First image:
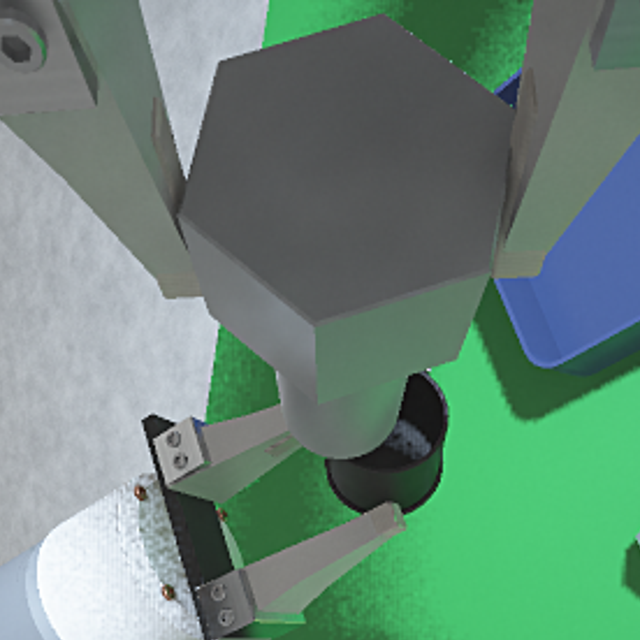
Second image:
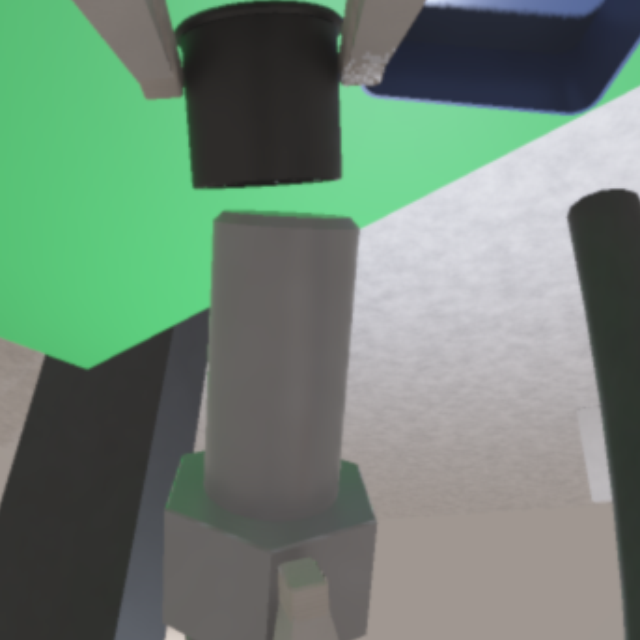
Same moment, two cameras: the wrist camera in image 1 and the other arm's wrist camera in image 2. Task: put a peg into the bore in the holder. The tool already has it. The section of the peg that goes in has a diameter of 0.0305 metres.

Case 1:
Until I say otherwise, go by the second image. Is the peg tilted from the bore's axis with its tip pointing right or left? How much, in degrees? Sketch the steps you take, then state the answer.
Tip at (286, 213)
50 mm back along its center line: (273, 439)
If it were straight, that would be at (298, 441)
The difference has a component of 24.7 px left
At about 4.48 px/mm, that's 24.7 / 4.48 = 5.5 mm
Its rear end leans asin(5.5 / 50) = 6° that way, so its tip points right
So: 6 deg right
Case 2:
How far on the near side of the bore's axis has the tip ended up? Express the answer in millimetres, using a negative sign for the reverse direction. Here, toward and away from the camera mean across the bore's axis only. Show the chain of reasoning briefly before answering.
The second image: tip at (286, 213), bore at (267, 184)
The first image: tip at (340, 405), bore at (386, 415)
Let g be the gap along the axis, d the offset away from the second image's camera, and s the offset to the right in the second image
s ≈ 3.8 mm
In the second image it looks 6.2 mm out along the axis: 1.0 g + 0.03 d = 6.2
In the first image it looks -12.0 mm across the axis (right is positive): 0.92 d - 0.39 s = -12.0
Solving: g = 6.5 mm, d = -11.4 mm
So: 11.4
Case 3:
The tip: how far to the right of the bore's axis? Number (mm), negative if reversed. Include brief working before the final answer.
Tip at (286, 213), bore at (267, 184)
Gap along the axis ≈ 6.5 mm
Pushed straight in, it lands at (284, 181)
Its miss has a component of 17.8 px right
Scale that way ≈ 4.65 px/mm
Offset = 17.8 / 4.65 = 3.8 mm
So: 3.8
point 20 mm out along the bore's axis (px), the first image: (387, 376)
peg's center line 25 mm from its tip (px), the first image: (342, 362)
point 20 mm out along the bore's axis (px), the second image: (272, 272)
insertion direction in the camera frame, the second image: [-0.06, -0.98, -0.17]
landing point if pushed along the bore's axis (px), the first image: (341, 416)
